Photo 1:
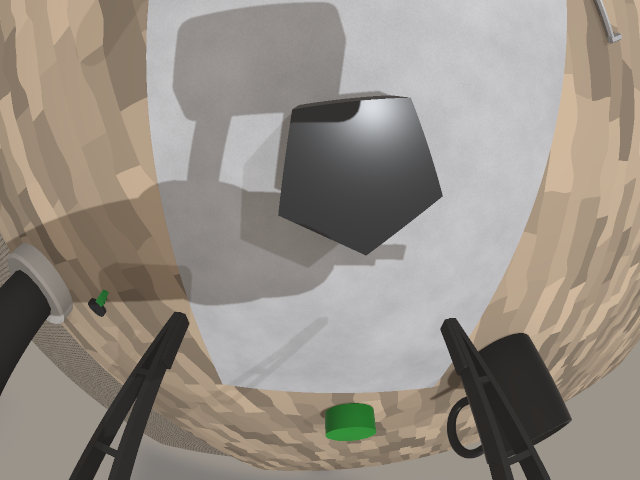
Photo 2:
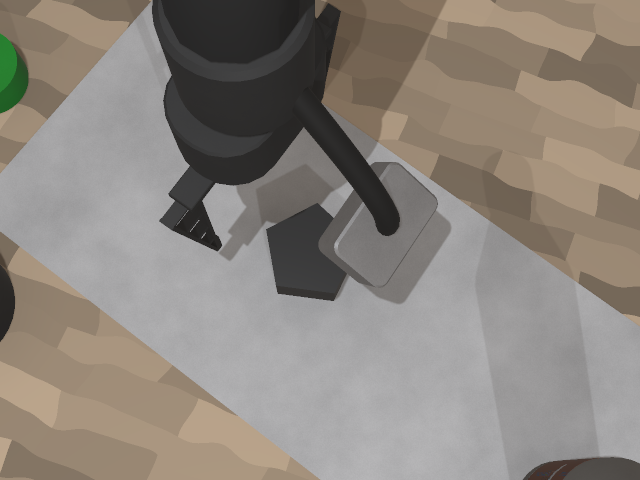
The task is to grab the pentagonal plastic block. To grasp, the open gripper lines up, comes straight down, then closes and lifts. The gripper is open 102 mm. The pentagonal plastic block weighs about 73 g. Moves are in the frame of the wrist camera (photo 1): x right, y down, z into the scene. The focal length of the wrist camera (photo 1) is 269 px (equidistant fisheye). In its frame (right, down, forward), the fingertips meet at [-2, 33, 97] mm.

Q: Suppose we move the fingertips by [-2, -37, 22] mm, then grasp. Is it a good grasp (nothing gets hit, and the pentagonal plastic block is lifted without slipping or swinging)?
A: No.

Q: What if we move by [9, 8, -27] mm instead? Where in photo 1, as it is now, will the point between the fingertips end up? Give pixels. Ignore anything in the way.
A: [344, 383]

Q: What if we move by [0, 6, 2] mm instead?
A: [314, 340]
